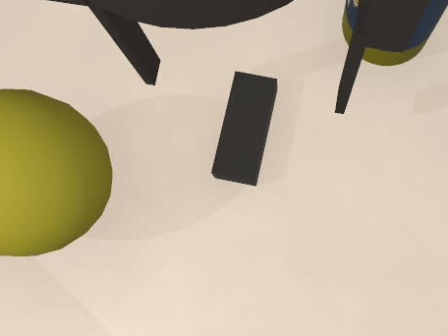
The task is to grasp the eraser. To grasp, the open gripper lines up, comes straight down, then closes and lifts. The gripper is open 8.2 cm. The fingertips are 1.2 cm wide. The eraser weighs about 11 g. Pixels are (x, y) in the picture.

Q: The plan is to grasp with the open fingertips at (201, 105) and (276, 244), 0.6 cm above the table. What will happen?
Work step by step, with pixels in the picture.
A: Way in: clear.
The fingers overlap it by 0.6 cm from their tips.
They meet a corner or a slope.
That's too steep for friction to hold.
Answer: It slips out as the fingers close.
